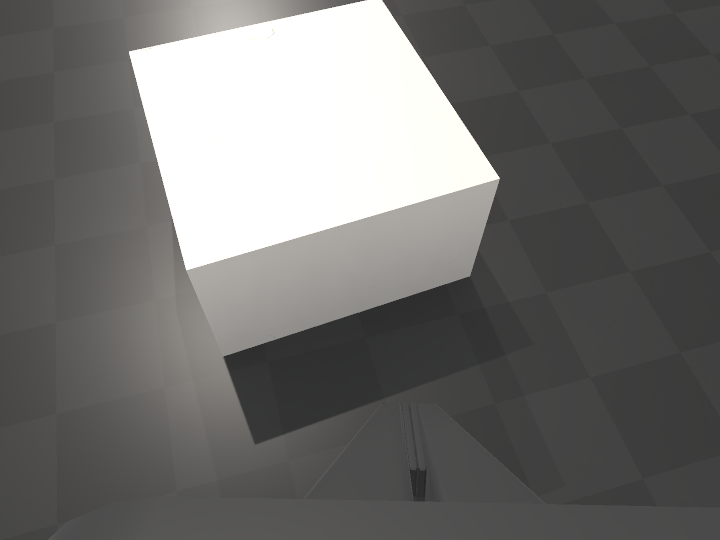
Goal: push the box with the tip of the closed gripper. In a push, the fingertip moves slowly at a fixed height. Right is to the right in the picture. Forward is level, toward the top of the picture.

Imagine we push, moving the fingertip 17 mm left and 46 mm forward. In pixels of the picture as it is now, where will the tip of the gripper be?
(328, 226)

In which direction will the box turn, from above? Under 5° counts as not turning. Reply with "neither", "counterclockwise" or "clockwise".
neither
